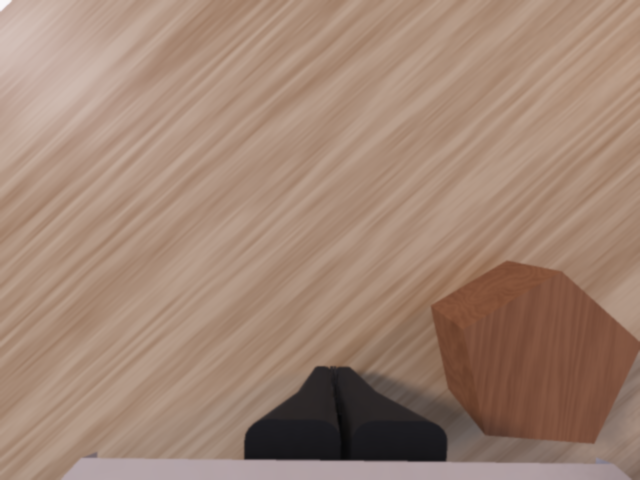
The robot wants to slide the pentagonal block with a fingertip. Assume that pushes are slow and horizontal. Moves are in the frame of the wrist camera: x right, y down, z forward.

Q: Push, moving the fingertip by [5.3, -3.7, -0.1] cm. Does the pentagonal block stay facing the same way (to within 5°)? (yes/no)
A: no
